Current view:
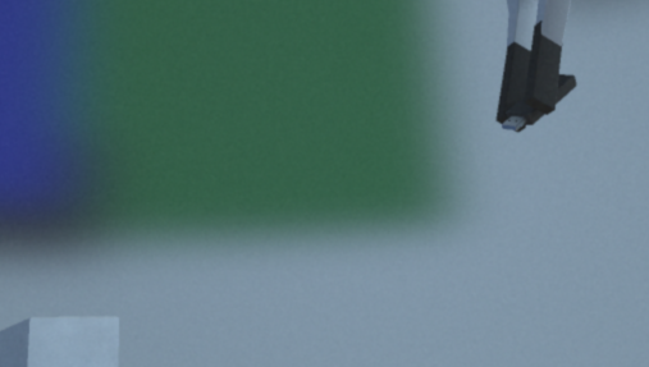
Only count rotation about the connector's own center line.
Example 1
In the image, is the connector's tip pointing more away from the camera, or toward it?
toward

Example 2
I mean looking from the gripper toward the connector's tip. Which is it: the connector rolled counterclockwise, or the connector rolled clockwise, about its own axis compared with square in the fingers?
counterclockwise

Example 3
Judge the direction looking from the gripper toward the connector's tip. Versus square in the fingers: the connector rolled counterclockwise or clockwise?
counterclockwise
